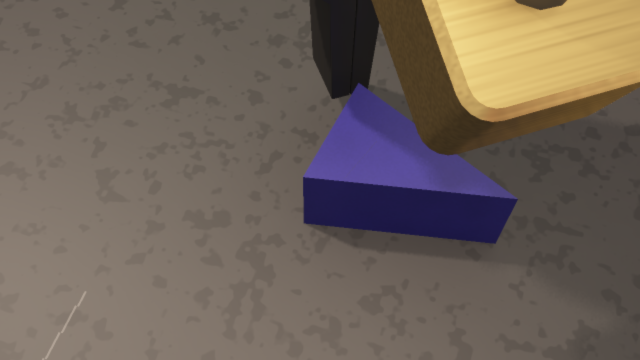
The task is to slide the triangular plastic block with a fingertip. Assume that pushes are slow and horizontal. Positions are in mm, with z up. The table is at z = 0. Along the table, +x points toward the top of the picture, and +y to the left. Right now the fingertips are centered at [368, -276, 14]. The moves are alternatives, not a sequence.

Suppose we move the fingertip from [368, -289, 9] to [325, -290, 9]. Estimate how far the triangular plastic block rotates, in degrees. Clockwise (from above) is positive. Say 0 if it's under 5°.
-33

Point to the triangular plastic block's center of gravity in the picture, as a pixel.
[386, 175]

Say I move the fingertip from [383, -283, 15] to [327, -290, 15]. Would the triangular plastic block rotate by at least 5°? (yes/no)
yes

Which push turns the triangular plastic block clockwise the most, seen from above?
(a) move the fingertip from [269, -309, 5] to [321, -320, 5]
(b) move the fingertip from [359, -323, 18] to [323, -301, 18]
(b)

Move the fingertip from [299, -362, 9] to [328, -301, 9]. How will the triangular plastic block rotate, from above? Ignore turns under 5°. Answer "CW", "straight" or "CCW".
CW
